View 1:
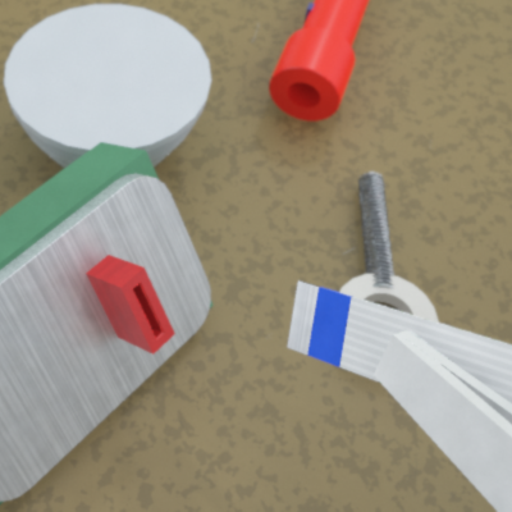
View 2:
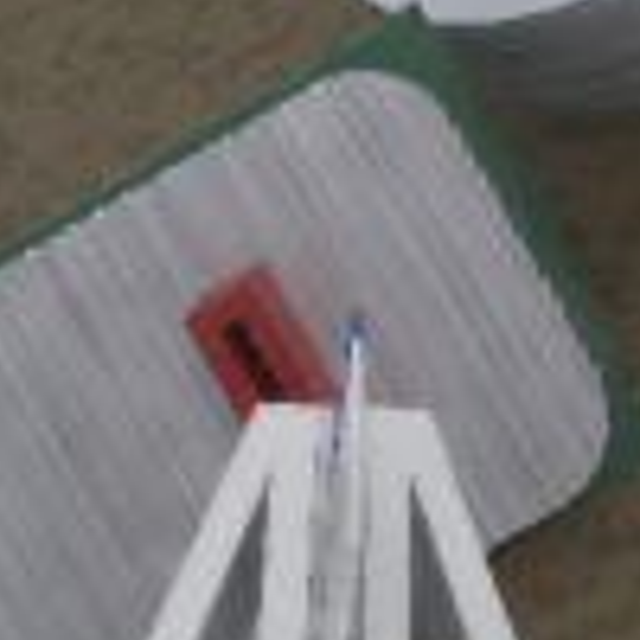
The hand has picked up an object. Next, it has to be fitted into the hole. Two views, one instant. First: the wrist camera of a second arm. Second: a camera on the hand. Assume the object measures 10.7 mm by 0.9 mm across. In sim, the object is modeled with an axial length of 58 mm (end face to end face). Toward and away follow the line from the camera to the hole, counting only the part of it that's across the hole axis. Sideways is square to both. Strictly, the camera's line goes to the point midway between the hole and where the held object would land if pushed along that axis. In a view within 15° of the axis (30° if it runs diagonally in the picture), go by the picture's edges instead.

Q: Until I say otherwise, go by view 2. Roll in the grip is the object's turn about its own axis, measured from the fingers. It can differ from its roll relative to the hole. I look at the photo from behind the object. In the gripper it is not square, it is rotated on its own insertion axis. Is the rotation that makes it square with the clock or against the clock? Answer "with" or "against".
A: against
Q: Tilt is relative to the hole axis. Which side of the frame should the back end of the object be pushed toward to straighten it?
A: Left
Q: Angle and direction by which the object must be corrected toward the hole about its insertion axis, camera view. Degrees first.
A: 39° counterclockwise
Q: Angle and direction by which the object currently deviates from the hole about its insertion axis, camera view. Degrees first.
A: 39° clockwise
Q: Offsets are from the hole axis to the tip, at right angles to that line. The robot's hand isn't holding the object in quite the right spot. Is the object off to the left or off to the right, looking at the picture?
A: It's off to the right.
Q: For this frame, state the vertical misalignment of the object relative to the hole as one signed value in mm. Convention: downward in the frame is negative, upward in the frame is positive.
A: +5.8 mm
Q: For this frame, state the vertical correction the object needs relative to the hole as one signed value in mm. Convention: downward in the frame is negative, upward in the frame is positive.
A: -5.8 mm
